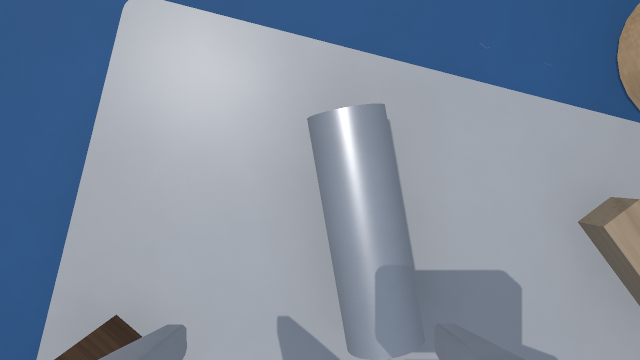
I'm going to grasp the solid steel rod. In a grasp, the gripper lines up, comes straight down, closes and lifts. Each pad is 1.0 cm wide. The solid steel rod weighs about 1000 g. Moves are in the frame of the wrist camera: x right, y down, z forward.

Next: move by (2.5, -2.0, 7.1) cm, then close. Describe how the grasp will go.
It slips out of the fingers as they lift.

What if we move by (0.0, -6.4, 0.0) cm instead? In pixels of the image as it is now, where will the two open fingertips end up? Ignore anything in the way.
(186, 126) and (434, 126)
